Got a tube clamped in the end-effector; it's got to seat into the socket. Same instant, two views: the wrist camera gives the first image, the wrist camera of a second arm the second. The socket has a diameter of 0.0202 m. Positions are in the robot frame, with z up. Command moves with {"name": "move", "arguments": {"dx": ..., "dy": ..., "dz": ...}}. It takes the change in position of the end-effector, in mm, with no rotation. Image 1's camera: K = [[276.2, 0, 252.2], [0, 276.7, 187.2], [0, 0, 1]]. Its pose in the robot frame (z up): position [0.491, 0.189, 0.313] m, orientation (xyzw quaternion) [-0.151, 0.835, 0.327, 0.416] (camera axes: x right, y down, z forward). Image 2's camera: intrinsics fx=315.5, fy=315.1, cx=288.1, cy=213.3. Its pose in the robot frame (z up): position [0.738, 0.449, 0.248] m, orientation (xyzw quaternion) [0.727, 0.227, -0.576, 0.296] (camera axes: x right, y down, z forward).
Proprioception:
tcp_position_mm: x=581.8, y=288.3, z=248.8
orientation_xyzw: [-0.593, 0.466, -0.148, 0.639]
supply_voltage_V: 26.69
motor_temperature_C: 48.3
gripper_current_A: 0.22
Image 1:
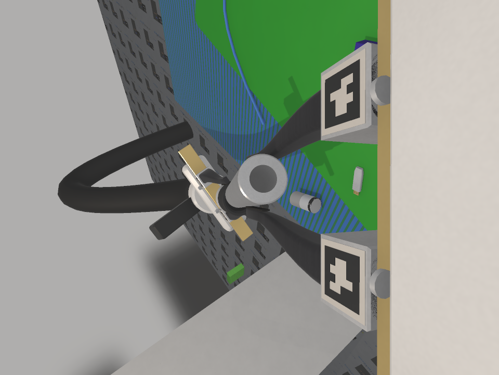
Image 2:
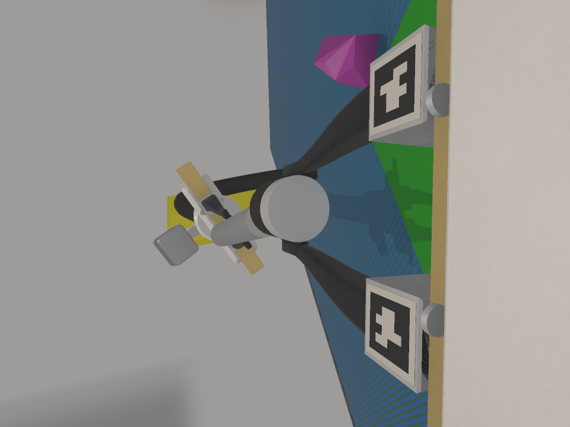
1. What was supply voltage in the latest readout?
26.69 V

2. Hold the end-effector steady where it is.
{"name": "move", "arguments": {"dx": 0.0, "dy": 0.0, "dz": 0.0}}
